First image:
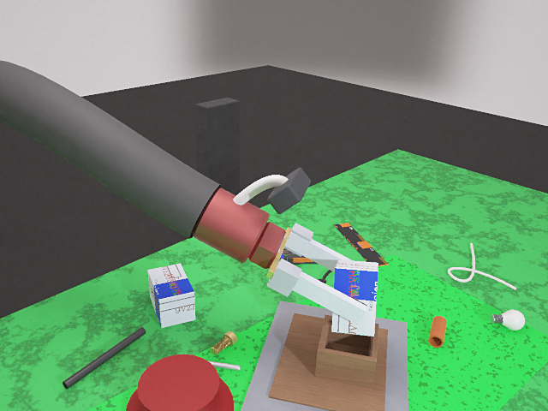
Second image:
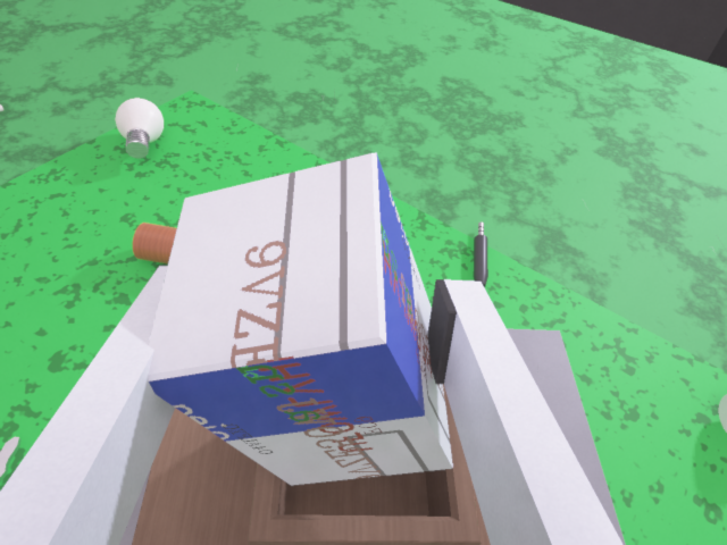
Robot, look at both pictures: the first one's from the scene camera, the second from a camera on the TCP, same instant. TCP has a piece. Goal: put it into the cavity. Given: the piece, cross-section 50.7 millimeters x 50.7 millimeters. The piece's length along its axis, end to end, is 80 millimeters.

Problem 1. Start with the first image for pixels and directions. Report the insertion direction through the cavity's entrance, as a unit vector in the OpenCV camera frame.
[-0.03, 0.89, 0.45]
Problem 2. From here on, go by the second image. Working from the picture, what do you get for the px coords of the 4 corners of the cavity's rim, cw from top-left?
(291, 359), (435, 363), (452, 514), (277, 512)
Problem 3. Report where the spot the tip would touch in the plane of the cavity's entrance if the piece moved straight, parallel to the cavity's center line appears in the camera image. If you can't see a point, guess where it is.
(364, 419)
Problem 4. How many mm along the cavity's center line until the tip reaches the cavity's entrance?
15.1 mm
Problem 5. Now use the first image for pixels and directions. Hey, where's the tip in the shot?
(353, 327)
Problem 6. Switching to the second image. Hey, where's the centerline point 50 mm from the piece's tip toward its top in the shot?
(315, 324)
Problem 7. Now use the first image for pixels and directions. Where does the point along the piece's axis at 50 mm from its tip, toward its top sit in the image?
(355, 288)
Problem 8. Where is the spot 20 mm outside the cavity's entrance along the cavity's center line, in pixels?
(351, 324)
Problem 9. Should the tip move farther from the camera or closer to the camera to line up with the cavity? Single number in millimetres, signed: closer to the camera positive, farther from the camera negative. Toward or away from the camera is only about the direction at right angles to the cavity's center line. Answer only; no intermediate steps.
0.0
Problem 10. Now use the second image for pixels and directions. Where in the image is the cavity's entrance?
(364, 430)
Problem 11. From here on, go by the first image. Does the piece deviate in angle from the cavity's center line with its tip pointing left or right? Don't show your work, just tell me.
right
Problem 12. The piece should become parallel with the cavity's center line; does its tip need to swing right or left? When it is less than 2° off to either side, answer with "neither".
left
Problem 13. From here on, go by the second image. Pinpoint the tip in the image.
(368, 399)
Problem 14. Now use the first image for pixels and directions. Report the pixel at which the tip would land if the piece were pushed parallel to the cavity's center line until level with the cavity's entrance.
(352, 337)
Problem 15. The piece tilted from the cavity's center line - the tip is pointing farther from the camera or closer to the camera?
closer
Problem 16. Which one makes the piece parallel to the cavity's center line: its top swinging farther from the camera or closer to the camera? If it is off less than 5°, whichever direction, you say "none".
closer
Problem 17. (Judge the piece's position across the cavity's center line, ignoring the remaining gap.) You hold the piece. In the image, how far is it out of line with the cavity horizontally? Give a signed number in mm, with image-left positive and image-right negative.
-4.1 mm
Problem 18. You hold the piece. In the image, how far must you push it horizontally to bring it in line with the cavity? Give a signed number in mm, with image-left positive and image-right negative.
+4.1 mm
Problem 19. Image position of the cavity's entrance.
(349, 336)
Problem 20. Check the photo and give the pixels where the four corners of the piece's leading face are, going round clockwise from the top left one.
(336, 319), (374, 323), (373, 336), (332, 331)
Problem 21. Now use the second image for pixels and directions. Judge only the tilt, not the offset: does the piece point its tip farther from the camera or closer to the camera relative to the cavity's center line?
farther
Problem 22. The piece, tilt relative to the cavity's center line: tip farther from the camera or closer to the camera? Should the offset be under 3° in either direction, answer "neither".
farther
